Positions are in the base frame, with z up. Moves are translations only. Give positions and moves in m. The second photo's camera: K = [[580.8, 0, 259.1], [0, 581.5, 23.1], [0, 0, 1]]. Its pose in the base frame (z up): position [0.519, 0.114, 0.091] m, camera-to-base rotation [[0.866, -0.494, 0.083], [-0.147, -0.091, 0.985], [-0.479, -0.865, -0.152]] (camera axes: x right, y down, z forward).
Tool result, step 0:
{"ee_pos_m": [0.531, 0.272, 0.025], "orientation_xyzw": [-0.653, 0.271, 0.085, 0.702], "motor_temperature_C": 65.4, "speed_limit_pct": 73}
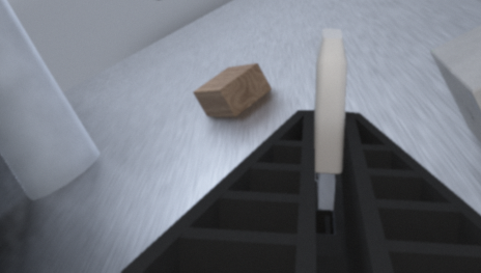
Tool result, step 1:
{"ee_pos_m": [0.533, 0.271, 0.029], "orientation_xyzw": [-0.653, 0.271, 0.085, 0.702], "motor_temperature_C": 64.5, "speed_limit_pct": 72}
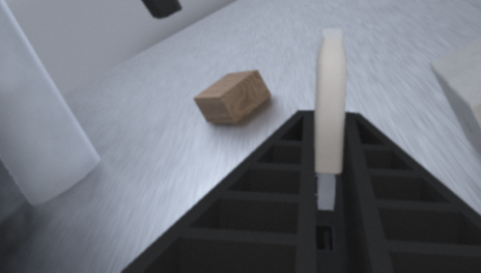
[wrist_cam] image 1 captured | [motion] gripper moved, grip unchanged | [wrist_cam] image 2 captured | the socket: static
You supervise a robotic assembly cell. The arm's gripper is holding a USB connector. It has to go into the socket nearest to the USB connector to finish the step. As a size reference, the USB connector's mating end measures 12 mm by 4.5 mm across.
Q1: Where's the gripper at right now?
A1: [0.533, 0.271, 0.029]
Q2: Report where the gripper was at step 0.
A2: [0.531, 0.272, 0.025]
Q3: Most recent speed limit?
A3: 72%
